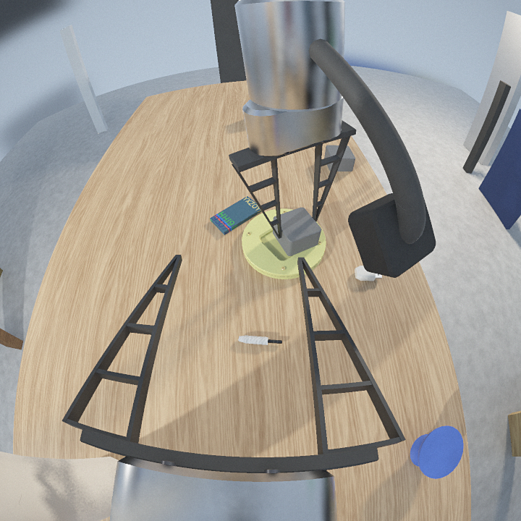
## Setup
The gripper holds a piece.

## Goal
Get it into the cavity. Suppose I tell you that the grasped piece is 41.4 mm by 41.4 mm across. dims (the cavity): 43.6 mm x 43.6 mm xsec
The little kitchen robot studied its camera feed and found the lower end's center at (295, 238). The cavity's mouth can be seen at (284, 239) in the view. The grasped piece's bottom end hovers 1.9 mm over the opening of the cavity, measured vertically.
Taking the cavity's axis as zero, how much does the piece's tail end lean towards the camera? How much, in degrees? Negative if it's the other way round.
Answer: -1

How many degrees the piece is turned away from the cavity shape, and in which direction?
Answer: 12° clockwise

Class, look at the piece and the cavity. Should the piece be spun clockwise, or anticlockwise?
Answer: anticlockwise

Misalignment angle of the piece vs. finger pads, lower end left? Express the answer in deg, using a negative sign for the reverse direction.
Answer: 6

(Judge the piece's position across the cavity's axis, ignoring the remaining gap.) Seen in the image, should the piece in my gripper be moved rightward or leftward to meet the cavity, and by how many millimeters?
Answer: Leftward, 12.5 mm

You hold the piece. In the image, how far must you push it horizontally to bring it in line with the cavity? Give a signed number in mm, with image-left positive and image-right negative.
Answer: +12.5 mm
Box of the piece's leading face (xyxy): [272, 222, 318, 256]
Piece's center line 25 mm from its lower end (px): (297, 224)
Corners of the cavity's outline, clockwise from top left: (258, 237), (286, 220), (310, 241), (282, 261)
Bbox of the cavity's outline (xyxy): [258, 220, 310, 261]
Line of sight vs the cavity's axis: 38 deg
